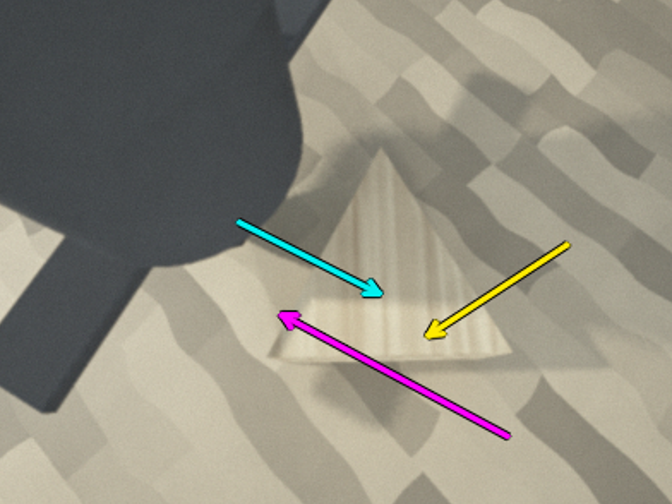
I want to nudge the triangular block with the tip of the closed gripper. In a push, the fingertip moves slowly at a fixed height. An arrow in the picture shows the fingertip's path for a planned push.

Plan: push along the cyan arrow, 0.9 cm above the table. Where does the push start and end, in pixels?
From (239, 222) to (379, 293)

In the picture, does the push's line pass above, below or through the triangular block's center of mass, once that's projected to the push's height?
Through it

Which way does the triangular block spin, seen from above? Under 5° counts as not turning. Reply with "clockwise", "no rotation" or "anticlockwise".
no rotation
